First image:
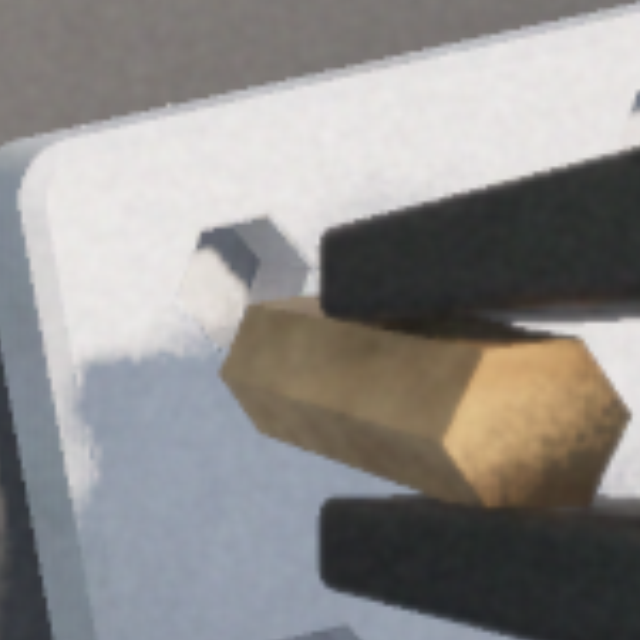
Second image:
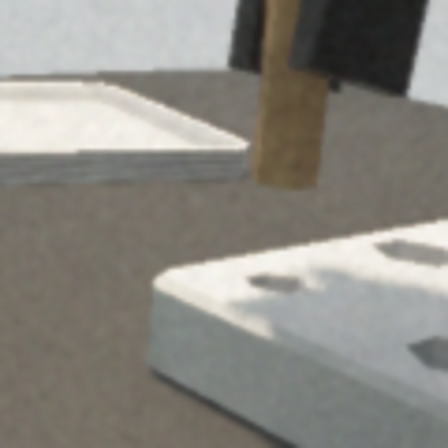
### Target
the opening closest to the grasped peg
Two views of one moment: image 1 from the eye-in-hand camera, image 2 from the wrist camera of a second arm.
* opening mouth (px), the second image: (276, 281)
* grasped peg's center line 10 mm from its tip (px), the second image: (289, 125)
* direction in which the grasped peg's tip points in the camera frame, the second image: [-0.08, 0.94, 0.33]
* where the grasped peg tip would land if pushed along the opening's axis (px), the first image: (194, 337)
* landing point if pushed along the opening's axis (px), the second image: (270, 292)

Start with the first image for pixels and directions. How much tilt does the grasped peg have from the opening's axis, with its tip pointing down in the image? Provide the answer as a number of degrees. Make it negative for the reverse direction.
0
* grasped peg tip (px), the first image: (291, 363)
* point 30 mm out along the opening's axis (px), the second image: (295, 119)
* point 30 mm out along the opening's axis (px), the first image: (414, 313)

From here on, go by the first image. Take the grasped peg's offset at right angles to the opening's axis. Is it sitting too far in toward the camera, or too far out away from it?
Too far in toward the camera

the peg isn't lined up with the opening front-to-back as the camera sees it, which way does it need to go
back, away from the camera

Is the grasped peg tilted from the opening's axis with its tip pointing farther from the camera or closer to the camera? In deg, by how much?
0 deg
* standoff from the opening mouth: 19.9 mm
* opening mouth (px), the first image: (246, 283)
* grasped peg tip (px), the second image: (283, 182)

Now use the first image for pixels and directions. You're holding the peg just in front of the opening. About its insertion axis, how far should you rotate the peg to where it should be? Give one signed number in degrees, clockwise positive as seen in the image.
-5°

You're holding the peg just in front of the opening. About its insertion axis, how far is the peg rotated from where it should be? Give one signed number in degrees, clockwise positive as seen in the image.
+5°
